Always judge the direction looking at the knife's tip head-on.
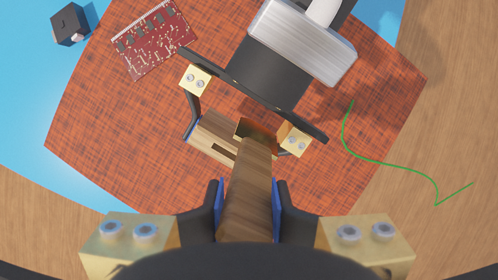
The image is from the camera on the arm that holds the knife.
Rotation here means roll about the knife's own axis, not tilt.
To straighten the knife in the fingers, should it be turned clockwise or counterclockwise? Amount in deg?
clockwise, 28°
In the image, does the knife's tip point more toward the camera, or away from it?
away
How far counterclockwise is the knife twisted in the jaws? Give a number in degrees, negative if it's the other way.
28
